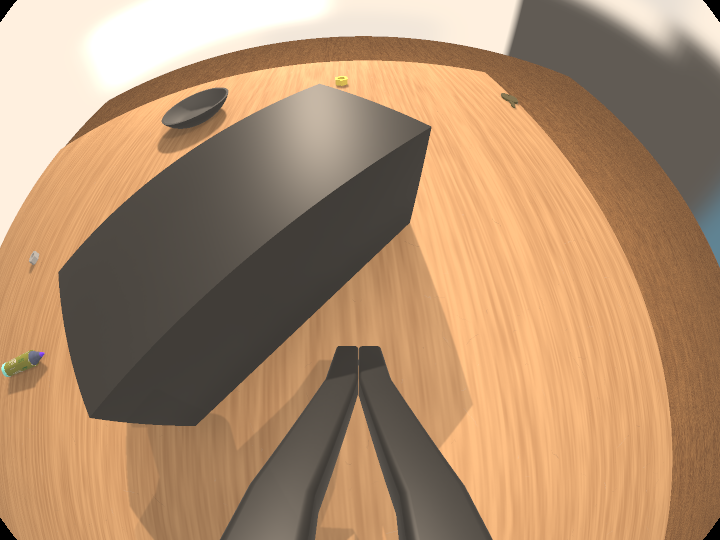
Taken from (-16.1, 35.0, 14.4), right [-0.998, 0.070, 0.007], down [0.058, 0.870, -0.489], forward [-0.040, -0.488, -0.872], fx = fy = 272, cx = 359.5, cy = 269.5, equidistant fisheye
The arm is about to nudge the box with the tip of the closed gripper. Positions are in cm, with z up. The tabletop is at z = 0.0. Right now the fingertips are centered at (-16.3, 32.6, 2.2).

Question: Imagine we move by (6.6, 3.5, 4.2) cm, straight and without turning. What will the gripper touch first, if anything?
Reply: Nothing

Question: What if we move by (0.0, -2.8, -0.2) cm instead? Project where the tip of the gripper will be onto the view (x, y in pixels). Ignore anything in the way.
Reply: (354, 299)

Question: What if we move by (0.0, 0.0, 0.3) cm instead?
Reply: (358, 353)

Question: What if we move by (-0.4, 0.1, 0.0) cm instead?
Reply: (367, 356)

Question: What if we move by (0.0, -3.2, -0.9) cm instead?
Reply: (354, 299)
